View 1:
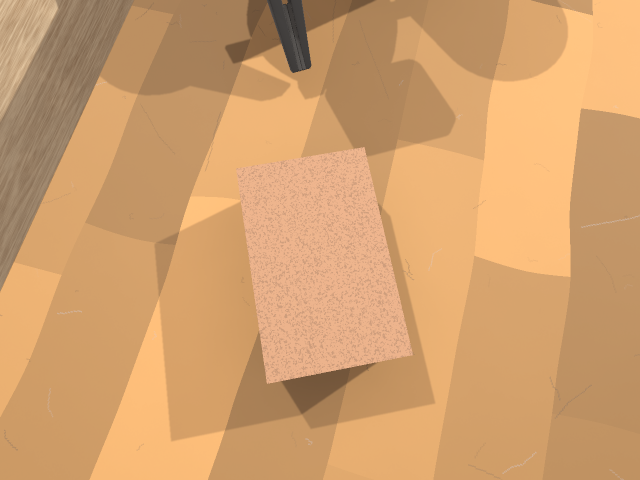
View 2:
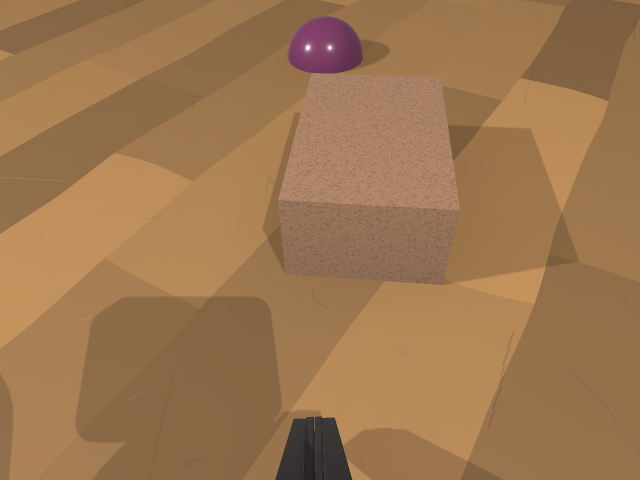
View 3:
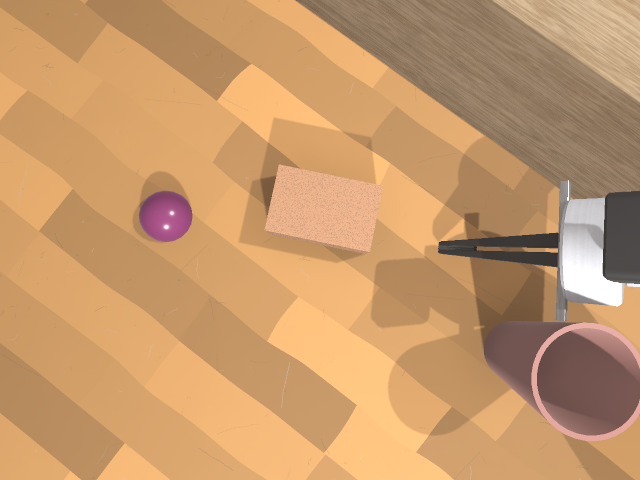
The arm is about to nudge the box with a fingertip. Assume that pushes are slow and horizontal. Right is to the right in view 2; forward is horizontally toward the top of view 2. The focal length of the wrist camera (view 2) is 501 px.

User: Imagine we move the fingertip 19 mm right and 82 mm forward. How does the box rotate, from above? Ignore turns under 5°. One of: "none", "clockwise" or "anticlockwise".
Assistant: none
